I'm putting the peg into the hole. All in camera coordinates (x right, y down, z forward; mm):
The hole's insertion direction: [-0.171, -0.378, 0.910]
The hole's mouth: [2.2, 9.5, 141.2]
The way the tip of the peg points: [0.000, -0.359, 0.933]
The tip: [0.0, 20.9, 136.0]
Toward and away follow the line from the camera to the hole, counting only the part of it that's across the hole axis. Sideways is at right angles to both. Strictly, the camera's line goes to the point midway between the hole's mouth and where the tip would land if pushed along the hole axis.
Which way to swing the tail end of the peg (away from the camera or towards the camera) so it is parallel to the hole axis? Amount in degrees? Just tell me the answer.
5° away
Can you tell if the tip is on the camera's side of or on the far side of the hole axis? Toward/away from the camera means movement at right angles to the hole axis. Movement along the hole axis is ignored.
Far side
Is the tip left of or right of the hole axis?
Left
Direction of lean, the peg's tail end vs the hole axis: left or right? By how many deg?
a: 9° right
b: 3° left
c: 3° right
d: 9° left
d
